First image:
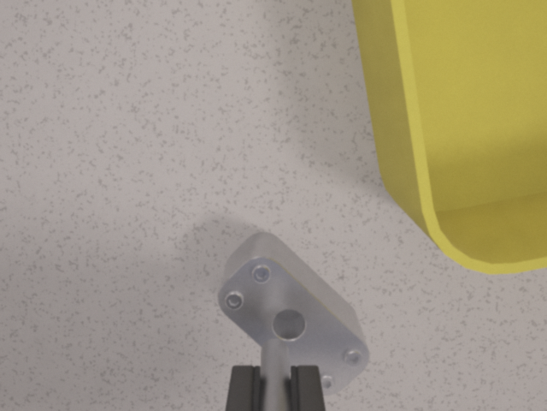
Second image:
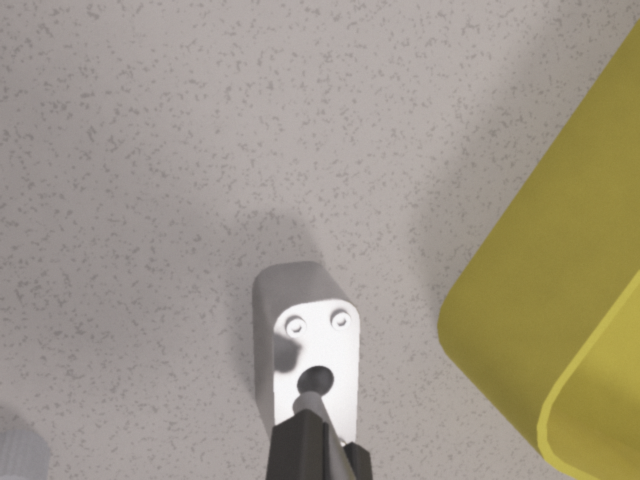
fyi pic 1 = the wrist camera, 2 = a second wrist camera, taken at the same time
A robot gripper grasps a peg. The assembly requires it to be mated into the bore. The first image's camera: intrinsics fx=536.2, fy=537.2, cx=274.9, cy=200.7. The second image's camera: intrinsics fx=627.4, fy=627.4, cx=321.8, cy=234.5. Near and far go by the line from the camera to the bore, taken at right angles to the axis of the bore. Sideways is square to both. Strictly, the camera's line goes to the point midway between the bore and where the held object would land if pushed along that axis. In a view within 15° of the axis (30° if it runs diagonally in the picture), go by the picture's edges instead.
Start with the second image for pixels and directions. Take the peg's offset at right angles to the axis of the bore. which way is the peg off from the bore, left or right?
left
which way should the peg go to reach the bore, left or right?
right
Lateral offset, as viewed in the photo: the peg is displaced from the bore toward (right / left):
Left
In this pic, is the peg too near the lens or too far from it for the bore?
Too near
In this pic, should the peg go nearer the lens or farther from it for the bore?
Farther
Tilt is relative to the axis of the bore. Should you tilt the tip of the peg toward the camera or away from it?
away
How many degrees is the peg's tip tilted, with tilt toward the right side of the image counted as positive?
3°
